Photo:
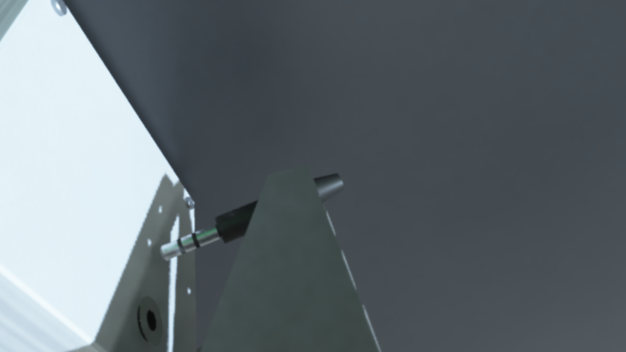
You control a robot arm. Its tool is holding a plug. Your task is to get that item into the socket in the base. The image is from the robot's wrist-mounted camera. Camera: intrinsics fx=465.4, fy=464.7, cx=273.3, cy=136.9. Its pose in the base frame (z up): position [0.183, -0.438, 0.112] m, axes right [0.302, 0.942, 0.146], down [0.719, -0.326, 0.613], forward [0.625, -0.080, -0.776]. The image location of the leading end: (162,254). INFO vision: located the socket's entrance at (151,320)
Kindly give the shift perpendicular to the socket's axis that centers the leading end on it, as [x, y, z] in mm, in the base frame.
[0.4, 0.0, 15.7]
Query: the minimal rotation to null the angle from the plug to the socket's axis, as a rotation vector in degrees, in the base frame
[10, 0, 6]
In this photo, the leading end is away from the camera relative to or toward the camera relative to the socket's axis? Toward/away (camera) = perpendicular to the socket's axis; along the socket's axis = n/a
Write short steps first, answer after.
Leading end at (162,254), socket at (151,320)
Gap along the axis ≈ 1.8 mm
Pushed straight in, it lands at (154,256)
Its miss has a component of 18.5 px away from the camera
Scale that way ≈ 1.95 px/mm
Offset = 18.5 / 1.95 = 9.5 mm
=> away
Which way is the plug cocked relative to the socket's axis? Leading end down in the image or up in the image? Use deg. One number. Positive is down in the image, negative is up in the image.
5
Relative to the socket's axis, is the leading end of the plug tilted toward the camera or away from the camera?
toward
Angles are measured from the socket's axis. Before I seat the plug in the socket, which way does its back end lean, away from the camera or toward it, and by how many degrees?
Away from the camera, by 11 degrees.
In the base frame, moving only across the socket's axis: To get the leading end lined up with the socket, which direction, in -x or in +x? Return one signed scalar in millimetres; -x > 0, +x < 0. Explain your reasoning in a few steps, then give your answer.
Move down in the image ≈ 12.5 mm, along [0.62, 0.00, 0.78]
Move away from the camera ≈ -9.5 mm, along [0.78, 0.00, -0.62]
x: 12.5 × 0.62 + -9.5 × 0.78 = 0.3 mm
=> -0.3
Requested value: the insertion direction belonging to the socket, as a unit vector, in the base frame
[0.00, -1.00, 0.00]
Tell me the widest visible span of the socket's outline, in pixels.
22 px
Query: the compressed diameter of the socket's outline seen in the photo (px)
9 px
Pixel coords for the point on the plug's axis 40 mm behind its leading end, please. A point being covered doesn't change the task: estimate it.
(322,188)
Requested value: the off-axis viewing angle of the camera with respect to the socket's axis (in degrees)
66°
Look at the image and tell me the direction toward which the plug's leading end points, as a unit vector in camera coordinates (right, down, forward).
[-0.93, 0.36, -0.12]
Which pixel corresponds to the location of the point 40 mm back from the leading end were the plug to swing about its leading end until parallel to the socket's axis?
(329,198)
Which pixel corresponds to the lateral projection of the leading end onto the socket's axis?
(159,317)
